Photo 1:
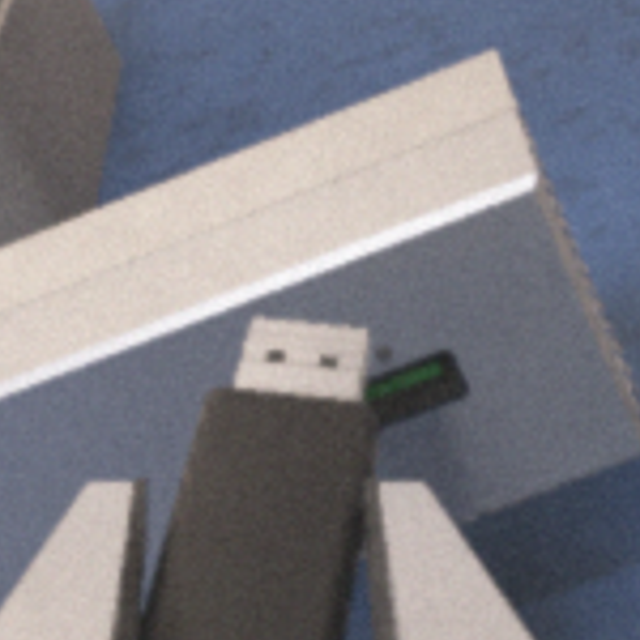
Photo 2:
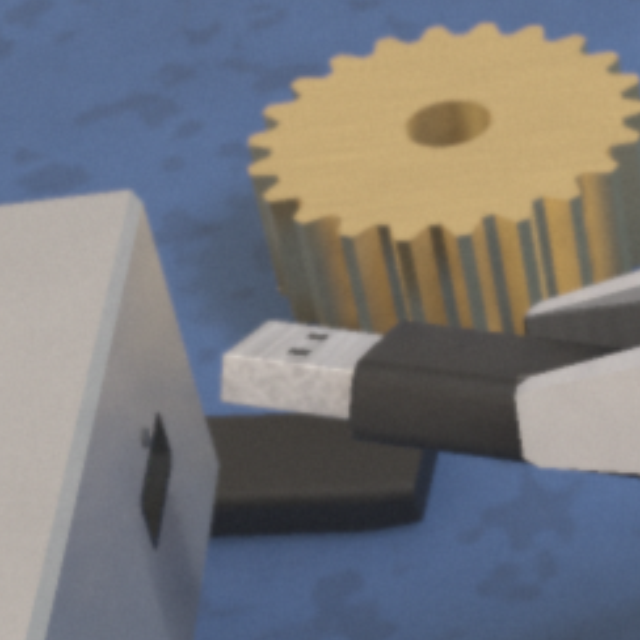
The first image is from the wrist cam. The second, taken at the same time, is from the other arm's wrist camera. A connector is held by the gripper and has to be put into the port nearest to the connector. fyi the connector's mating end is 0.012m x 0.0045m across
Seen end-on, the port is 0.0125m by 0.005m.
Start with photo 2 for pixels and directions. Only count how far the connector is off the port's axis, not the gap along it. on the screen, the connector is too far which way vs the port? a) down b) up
b
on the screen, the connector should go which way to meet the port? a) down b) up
a
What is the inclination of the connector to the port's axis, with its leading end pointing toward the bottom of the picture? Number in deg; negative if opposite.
-15
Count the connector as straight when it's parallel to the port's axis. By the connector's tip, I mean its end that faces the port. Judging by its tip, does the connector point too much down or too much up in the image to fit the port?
up
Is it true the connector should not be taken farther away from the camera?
No
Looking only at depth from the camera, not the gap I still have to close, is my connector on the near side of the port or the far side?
It's on the near side.
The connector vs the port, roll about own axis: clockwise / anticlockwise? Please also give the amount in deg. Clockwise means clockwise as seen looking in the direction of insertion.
24 deg clockwise
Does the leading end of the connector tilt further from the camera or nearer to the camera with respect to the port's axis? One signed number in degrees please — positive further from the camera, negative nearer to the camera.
7
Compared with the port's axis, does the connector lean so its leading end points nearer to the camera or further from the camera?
Further
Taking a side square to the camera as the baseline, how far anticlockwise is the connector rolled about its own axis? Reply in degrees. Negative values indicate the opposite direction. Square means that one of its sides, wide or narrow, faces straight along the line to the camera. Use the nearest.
18
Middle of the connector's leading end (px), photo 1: [311, 338]
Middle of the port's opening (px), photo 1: [402, 393]
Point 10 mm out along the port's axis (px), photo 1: [409, 441]
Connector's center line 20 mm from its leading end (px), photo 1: [278, 479]
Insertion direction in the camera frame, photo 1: [0.00, -0.33, 0.94]
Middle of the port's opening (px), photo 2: [156, 479]
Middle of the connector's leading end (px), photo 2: [244, 360]
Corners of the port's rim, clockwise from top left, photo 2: [158, 417], [170, 456], [154, 544], [142, 505]
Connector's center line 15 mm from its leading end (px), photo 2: [408, 381]
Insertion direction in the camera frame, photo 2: [-0.99, 0.12, -0.07]
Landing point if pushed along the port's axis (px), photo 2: [108, 377]
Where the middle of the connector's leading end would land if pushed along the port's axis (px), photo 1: [308, 285]
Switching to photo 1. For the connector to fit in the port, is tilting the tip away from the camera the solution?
Yes
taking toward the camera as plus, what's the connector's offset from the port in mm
+14.2 mm
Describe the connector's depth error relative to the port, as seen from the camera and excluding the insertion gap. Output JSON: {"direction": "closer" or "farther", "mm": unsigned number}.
{"direction": "closer", "mm": 14.2}
